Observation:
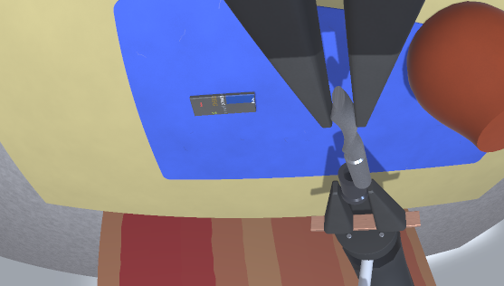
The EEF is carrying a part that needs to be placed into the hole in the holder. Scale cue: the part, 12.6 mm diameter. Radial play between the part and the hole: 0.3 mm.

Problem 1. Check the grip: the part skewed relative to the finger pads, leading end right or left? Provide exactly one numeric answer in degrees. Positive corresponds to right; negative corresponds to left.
3

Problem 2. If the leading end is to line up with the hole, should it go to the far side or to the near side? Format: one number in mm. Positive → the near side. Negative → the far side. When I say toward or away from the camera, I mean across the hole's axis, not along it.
-10.2

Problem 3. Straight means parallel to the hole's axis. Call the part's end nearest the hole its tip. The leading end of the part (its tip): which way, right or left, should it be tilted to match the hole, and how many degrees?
Left, 4°

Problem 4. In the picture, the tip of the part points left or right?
right

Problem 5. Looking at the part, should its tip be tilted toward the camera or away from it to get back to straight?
toward

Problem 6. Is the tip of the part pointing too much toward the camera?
No
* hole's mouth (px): (351, 173)
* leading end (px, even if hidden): (362, 181)
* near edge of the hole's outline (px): (352, 181)
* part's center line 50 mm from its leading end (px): (352, 147)
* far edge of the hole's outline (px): (350, 165)
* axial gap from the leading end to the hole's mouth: 5.0 mm
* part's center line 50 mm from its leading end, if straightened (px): (358, 141)
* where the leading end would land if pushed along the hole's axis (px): (362, 184)
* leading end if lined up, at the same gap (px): (351, 170)
